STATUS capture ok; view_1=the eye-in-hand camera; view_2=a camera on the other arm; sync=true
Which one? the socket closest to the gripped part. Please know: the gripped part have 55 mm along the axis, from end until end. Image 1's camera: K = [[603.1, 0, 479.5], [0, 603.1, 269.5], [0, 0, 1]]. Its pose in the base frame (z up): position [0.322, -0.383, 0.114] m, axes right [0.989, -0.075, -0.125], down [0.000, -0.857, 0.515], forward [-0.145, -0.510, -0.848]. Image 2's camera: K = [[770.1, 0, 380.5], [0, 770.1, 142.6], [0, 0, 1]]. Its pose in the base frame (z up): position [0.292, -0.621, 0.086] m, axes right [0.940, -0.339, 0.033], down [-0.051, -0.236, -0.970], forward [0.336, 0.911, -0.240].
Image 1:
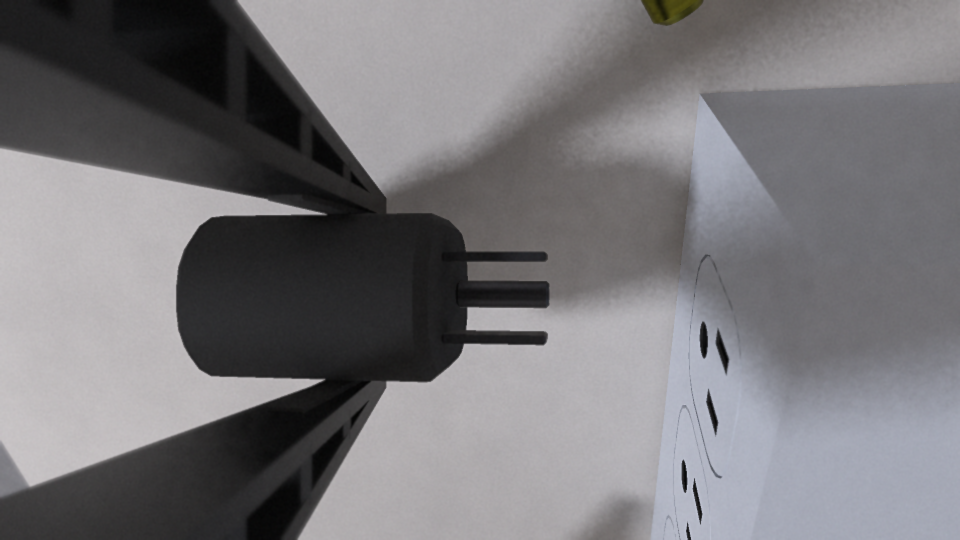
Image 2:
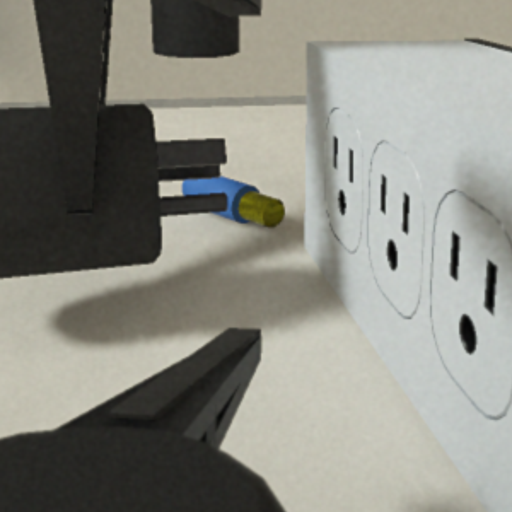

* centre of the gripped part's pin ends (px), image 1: (548,296)
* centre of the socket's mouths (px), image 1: (710,361)
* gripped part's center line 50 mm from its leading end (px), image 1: (263,294)
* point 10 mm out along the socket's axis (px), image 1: (648,360)
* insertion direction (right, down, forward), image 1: [0.99, 0.00, -0.15]
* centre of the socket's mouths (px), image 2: (342,179)
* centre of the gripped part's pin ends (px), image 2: (224,178)
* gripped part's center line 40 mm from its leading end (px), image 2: (48,190)
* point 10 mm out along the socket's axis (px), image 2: (302,182)
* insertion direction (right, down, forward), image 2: [0.94, -0.05, 0.34]
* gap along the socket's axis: 26.6 mm
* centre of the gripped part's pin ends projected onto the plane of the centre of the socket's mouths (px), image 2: (328,171)
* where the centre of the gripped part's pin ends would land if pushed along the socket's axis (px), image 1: (717,297)

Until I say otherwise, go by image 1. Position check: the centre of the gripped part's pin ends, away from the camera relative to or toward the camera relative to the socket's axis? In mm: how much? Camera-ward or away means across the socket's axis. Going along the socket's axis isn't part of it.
toward, 6.0 mm

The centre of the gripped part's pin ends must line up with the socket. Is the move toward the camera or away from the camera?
away

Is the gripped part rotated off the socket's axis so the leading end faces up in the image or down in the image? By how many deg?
0.0°

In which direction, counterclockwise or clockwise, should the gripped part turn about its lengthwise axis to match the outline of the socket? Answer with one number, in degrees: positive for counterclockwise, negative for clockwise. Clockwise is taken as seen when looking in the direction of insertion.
-31.0

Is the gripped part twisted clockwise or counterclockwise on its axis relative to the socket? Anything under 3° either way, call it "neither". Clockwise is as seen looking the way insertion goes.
counterclockwise

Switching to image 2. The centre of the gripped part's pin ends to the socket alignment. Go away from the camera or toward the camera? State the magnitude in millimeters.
toward, 11.8 mm
